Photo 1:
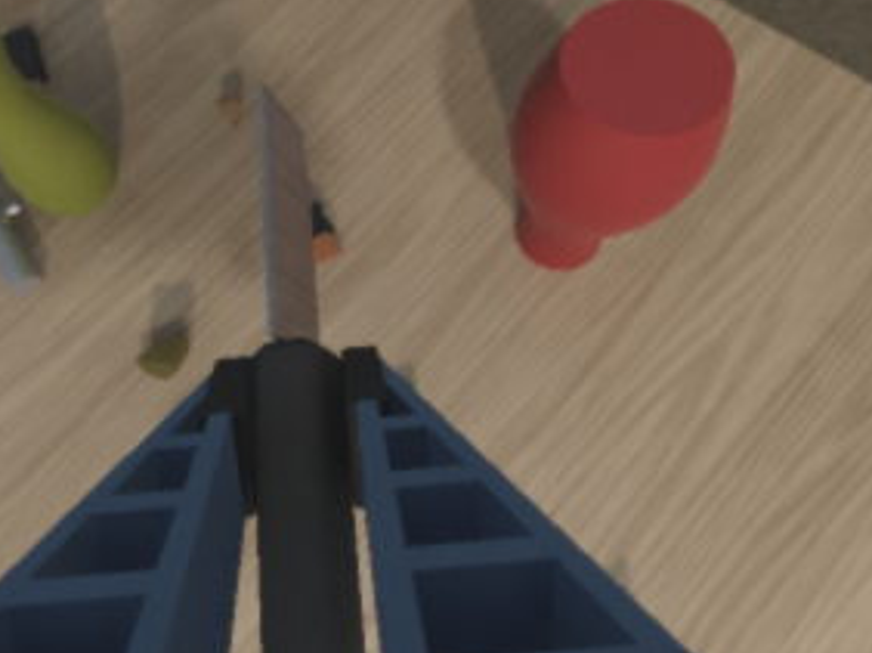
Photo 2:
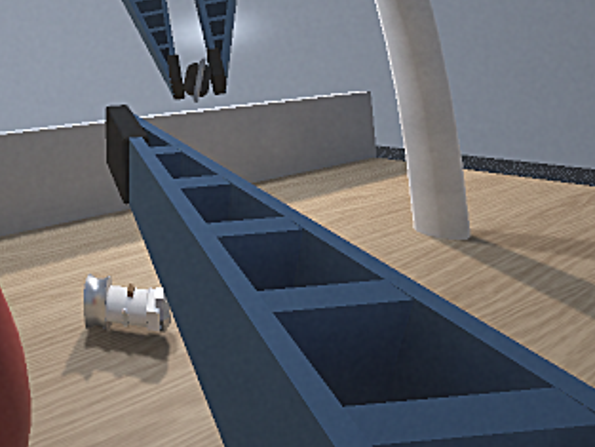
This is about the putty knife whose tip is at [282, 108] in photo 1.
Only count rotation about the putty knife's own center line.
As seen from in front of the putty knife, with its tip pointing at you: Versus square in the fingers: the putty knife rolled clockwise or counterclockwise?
clockwise
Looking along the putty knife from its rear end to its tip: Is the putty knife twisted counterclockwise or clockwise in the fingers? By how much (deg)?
counterclockwise, 19 degrees
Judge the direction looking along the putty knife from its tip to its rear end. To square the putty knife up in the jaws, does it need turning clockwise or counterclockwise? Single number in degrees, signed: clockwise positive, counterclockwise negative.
-19
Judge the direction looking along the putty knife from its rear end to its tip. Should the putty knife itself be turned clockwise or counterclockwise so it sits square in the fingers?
clockwise
